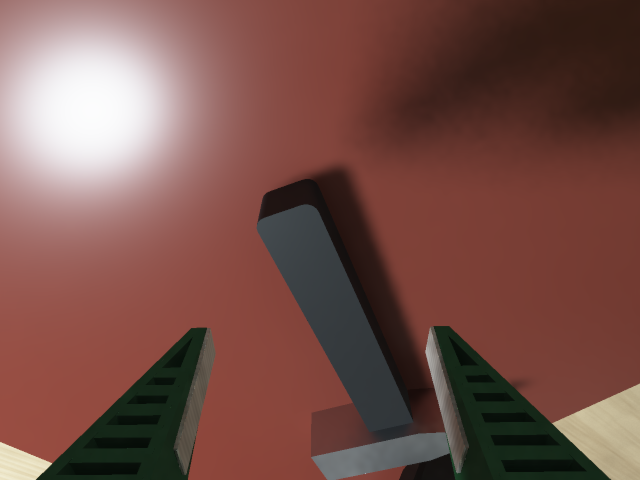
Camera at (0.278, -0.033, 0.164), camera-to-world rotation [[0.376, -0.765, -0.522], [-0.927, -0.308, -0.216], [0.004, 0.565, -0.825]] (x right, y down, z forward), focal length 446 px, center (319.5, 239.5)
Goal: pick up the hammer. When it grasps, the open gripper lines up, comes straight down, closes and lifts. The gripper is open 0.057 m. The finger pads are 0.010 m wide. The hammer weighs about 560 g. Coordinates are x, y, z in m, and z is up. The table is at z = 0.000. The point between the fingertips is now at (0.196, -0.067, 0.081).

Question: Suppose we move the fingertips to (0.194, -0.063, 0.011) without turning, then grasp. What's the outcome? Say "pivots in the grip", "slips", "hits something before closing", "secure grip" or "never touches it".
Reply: pivots in the grip

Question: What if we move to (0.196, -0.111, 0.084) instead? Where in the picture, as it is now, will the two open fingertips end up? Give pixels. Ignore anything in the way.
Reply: (363, 387) and (564, 386)

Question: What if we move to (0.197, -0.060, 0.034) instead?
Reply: (221, 232) and (385, 231)
